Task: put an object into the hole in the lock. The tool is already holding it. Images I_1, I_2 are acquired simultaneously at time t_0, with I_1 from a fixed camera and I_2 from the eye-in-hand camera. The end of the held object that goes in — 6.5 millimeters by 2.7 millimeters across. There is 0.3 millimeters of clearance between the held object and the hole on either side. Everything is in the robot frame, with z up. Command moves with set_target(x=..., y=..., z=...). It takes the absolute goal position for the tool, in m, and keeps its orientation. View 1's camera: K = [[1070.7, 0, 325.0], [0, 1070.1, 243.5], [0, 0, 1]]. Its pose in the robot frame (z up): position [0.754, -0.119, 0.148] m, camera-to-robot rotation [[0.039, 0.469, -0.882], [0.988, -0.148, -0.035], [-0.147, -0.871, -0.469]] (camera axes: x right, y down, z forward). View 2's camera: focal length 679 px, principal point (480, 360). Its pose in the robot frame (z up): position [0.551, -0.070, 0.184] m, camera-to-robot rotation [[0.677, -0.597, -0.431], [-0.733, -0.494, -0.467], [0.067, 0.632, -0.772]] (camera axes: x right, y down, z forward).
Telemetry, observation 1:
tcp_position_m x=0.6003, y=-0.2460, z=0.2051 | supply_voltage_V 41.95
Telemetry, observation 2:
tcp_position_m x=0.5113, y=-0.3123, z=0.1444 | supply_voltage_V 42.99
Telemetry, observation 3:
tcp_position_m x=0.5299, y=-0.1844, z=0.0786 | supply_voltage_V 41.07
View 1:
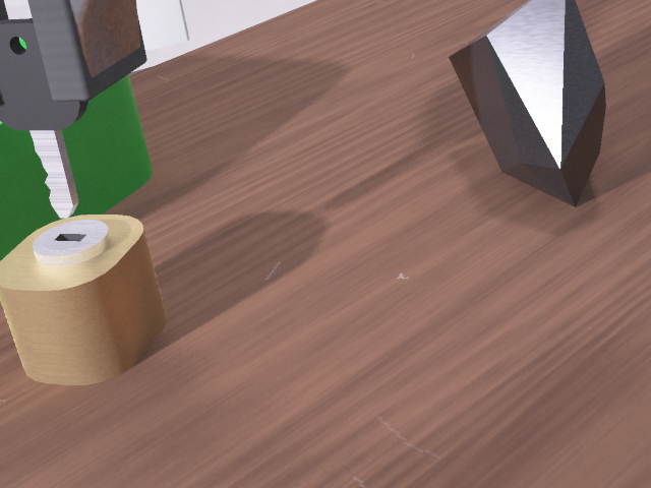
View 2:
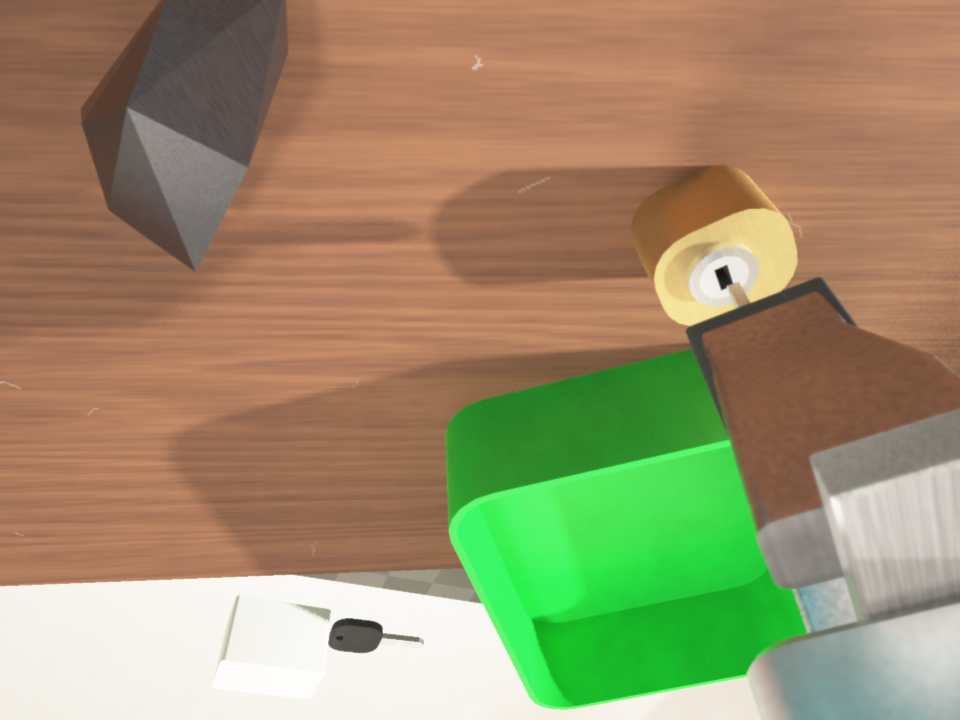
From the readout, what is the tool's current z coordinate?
0.0786

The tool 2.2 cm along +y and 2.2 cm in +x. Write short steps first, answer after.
Now at x=0.5299, y=-0.1844, z=0.0786
Move by x=0.0220, y=0.0220, z=0.0000
x: 0.5299 + 0.0220 = 0.5519
y: -0.1844 + 0.0220 = -0.1624
z: 0.0786 + 0.0000 = 0.0786
Answer: set_target(x=0.5519, y=-0.1624, z=0.0786)

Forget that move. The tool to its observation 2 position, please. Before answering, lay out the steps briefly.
Now at x=0.5299, y=-0.1844, z=0.0786
Move by x=-0.0186, y=-0.1279, z=0.0658
x: 0.5299 - 0.0186 = 0.5113
y: -0.1844 - 0.1279 = -0.3123
z: 0.0786 + 0.0658 = 0.1444
Answer: set_target(x=0.5113, y=-0.3123, z=0.1444)

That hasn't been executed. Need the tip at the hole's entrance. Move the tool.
set_target(x=0.5292, y=-0.1853, z=0.0726)
